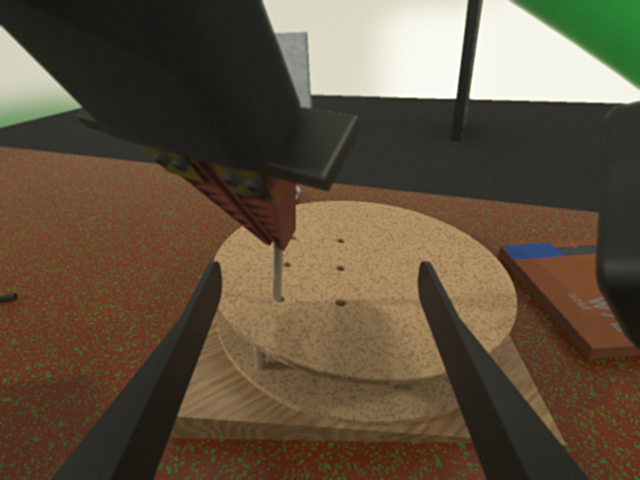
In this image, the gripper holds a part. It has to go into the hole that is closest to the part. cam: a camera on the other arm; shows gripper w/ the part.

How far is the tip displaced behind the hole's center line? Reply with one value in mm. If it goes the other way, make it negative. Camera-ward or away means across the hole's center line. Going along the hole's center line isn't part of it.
-4.5
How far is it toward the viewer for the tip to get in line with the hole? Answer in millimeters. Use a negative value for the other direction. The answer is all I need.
-4.5
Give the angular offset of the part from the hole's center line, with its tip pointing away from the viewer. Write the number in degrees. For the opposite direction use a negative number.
1
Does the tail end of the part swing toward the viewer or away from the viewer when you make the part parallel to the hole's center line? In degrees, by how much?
Away, 1 degree
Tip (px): (277, 299)
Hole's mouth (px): (279, 298)
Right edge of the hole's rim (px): (285, 298)
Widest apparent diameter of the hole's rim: 10 px
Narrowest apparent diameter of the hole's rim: 7 px
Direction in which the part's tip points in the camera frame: [-0.08, 0.85, 0.52]
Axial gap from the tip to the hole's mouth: 2.9 mm
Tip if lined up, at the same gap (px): (279, 293)
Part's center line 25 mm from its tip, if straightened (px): (276, 254)
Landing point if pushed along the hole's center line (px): (277, 304)
